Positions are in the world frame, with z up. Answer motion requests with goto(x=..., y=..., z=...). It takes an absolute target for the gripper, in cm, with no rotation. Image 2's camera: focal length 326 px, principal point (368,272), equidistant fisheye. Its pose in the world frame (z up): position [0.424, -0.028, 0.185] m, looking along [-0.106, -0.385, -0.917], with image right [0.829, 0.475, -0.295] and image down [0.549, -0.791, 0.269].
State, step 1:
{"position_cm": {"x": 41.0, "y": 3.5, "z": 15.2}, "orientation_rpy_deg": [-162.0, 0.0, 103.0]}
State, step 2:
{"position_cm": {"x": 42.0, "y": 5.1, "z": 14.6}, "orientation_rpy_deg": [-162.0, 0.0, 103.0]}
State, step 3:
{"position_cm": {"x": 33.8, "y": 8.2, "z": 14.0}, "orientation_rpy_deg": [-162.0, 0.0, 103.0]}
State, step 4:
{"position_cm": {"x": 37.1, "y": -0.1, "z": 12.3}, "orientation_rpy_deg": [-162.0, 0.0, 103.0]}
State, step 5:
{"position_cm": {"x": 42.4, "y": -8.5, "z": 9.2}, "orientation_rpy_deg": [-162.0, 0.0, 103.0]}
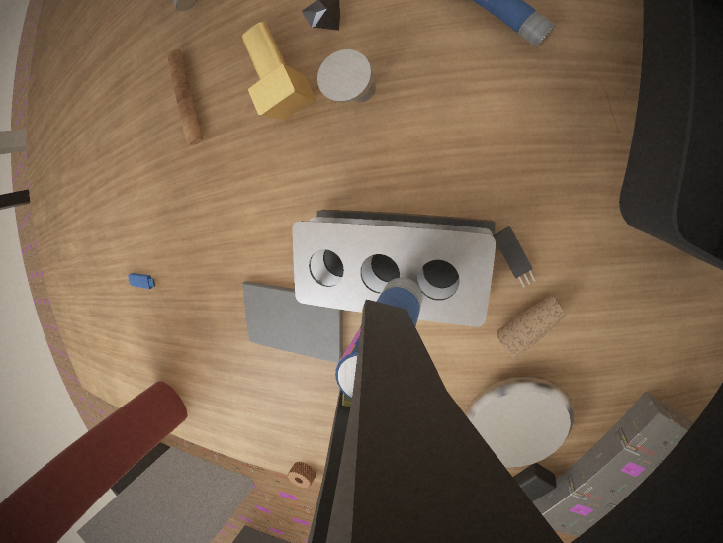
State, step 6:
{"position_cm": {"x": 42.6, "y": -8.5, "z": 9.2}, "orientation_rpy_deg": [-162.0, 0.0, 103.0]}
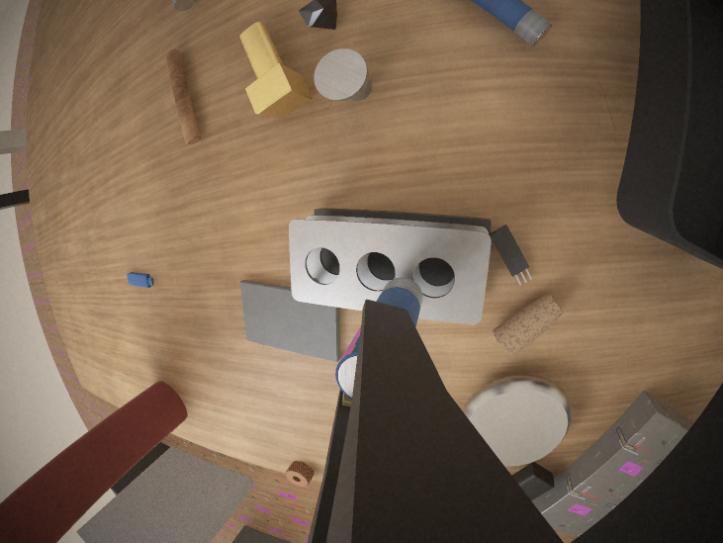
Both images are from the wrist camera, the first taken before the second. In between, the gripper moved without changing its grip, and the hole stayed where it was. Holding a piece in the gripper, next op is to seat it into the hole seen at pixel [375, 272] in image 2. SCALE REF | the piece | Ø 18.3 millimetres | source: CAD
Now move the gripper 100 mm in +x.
goto(x=52.6, y=-8.5, z=9.2)

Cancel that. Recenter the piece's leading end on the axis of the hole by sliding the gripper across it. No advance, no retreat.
goto(x=40.9, y=-8.5, z=9.2)
